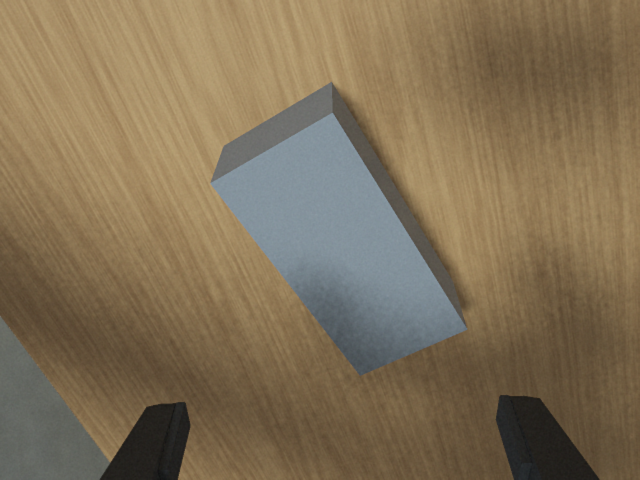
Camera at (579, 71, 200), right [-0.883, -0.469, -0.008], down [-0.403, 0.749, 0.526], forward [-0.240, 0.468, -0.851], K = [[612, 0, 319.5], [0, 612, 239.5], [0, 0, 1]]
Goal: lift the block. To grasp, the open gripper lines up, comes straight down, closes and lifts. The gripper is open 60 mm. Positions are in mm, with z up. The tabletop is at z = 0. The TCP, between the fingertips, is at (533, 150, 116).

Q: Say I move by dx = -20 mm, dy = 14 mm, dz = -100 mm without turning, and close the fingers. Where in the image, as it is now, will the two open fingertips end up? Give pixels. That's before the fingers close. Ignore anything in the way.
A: (279, 240) and (450, 235)

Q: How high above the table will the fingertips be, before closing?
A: 16 mm

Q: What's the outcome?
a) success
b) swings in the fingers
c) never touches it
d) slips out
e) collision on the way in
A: e
